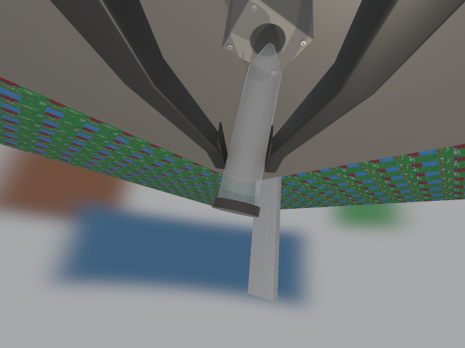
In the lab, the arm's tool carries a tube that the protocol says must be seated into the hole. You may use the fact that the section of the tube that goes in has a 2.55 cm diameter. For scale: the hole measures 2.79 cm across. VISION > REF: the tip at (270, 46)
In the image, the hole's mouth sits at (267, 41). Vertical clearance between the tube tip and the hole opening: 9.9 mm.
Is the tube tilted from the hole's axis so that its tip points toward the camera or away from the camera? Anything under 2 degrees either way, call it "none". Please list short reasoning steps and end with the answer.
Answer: Tip at (270, 46)
50 mm back along its center line: (258, 102)
If it were straight, that would be at (266, 98)
The difference has a component of 4.8 px away from the camera
At about 0.96 px/mm, that's 4.8 / 0.96 = 5.0 mm
Its tail end leans asin(5.0 / 50) = 6° that way, so its tip points toward the camera
So: toward
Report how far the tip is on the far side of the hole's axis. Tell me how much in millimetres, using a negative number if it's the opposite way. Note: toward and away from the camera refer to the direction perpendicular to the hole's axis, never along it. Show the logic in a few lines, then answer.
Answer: Tip at (270, 46), hole at (267, 41)
Gap along the axis ≈ 9.9 mm
Pushed straight in, it lands at (270, 37)
Its miss has a component of 4.0 px toward the camera
Scale that way ≈ 1.19 px/mm
Offset = 4.0 / 1.19 = 3.4 mm
So: -3.4
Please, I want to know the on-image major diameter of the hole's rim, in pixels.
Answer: 35 px
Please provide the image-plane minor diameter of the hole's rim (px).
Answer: 32 px
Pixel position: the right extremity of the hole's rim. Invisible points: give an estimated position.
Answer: (284, 41)
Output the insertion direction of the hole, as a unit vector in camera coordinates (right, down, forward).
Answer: [0.11, -0.93, 0.34]
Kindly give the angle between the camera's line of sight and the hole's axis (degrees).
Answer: 37 degrees
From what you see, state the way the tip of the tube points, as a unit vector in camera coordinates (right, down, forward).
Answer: [0.21, -0.95, 0.23]
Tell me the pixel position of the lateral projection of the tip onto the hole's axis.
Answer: (266, 50)
